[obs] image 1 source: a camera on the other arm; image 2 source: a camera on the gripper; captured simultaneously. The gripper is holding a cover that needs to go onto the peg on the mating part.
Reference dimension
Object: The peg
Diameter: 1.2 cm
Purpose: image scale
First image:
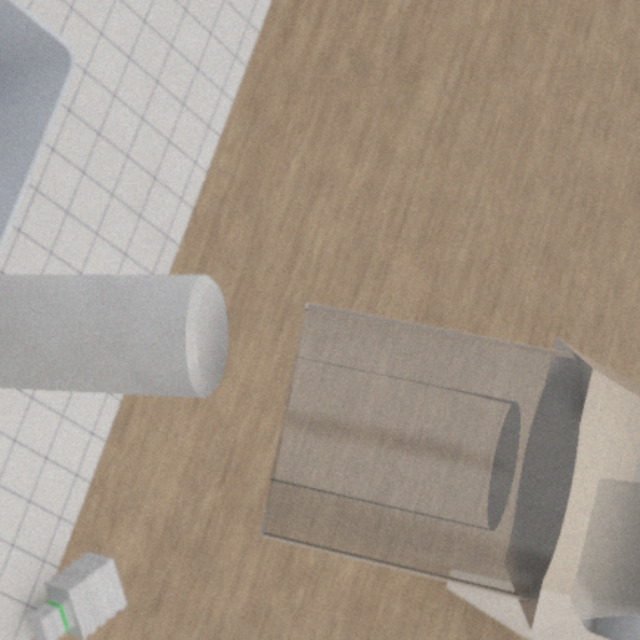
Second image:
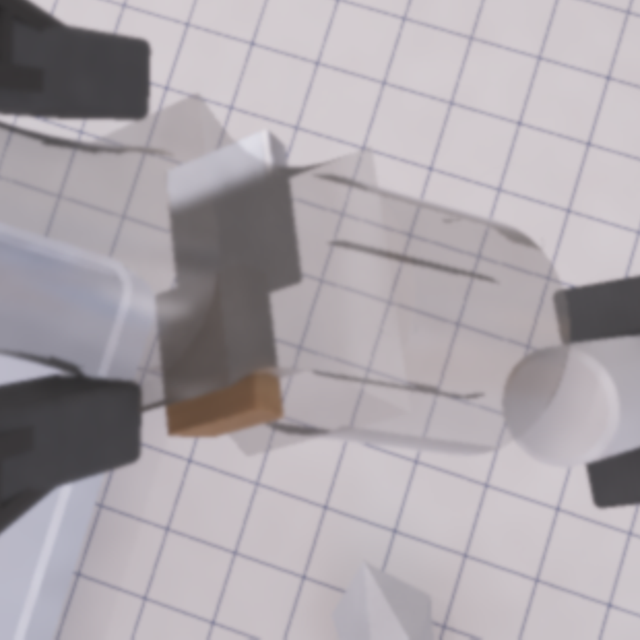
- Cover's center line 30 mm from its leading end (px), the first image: (608, 489)
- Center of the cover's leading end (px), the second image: (467, 335)
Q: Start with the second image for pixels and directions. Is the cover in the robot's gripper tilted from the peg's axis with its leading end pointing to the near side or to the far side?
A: Near side
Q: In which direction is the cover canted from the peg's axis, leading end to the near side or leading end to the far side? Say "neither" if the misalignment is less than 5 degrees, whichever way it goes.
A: Near side
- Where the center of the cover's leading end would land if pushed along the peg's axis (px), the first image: (229, 415)
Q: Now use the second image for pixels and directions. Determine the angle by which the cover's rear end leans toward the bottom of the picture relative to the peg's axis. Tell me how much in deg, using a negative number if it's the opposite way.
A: -11
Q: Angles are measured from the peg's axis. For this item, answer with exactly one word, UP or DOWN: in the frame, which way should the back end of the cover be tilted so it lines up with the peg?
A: DOWN
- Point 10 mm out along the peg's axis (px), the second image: (522, 414)
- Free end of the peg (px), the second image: (557, 407)
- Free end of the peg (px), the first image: (212, 336)
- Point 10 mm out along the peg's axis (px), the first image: (317, 339)
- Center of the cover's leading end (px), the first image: (282, 418)
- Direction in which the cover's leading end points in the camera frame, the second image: [0.72, 0.20, 0.67]
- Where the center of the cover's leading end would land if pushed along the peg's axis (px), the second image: (487, 333)
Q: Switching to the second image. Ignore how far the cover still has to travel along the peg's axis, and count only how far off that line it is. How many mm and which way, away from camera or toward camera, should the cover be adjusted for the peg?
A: 6 mm toward the camera.
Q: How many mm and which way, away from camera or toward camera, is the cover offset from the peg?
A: 6 mm away from the camera.
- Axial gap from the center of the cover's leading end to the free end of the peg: 5 mm
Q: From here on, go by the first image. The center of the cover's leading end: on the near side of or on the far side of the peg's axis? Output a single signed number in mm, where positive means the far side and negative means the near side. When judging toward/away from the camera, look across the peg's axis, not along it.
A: 6
